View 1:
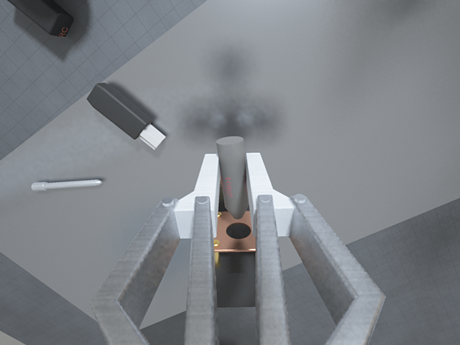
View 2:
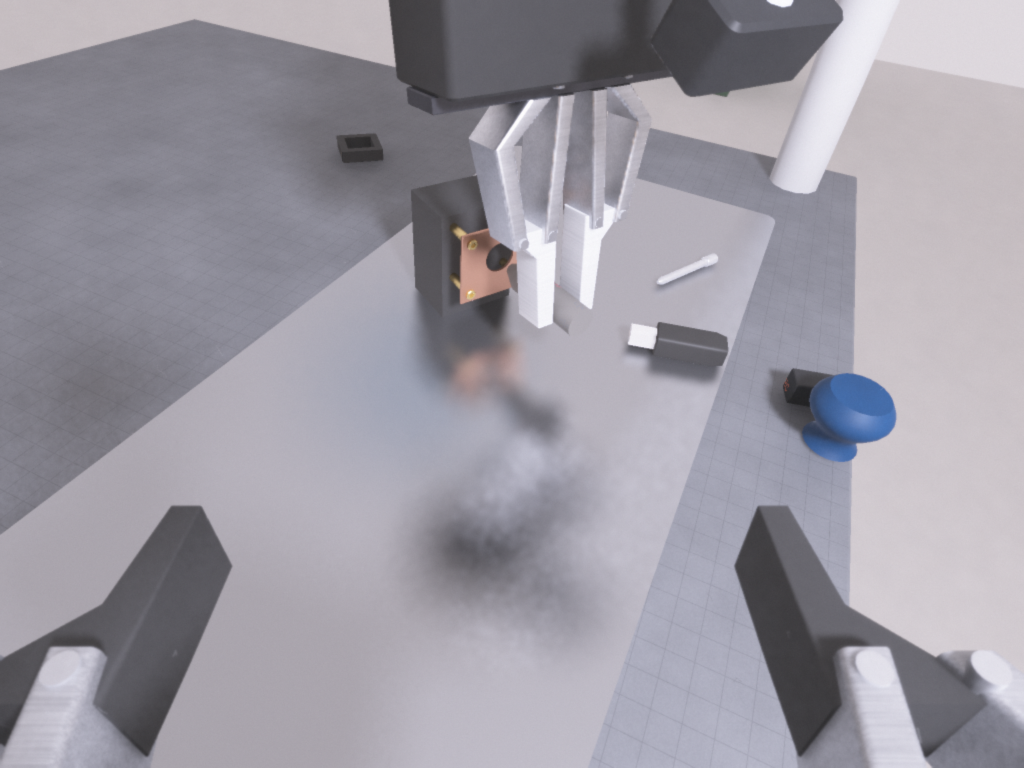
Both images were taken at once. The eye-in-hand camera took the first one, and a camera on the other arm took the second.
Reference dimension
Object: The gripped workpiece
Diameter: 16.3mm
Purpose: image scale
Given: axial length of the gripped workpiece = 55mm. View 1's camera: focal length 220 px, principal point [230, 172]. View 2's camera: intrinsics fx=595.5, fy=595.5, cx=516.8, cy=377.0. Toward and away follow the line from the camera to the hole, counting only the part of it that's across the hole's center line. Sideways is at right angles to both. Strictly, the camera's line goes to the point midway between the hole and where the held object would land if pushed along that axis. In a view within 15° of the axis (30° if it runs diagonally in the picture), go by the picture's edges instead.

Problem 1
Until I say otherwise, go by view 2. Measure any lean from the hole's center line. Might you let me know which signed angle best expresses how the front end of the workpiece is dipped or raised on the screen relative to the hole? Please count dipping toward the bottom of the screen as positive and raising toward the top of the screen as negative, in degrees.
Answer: +3°
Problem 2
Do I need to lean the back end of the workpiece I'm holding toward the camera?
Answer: Yes.
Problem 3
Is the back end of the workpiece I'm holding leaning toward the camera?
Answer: No.
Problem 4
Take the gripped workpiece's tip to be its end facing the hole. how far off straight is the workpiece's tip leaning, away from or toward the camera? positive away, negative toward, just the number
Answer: -3°
